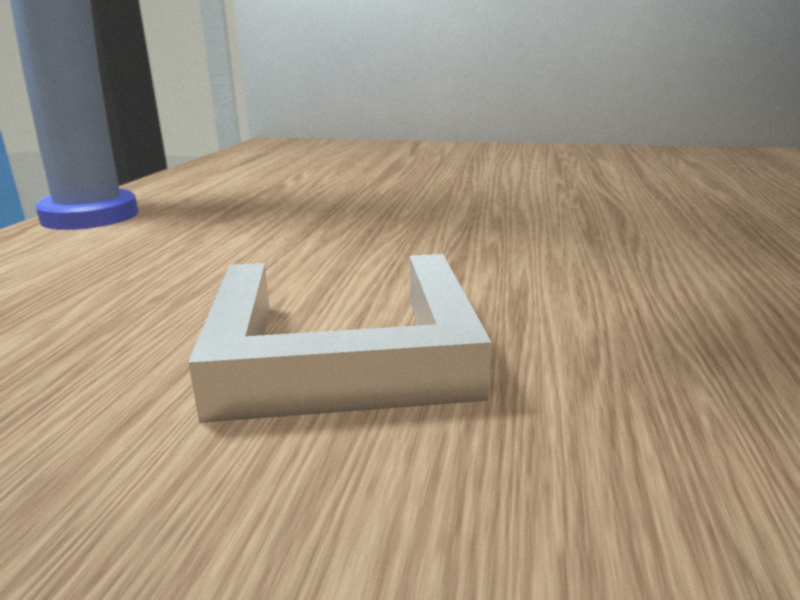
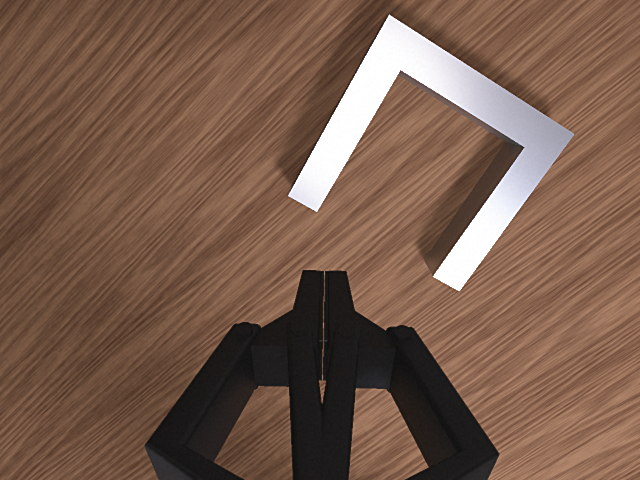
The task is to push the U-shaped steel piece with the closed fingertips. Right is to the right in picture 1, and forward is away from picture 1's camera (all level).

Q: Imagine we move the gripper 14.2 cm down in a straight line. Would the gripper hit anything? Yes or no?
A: No
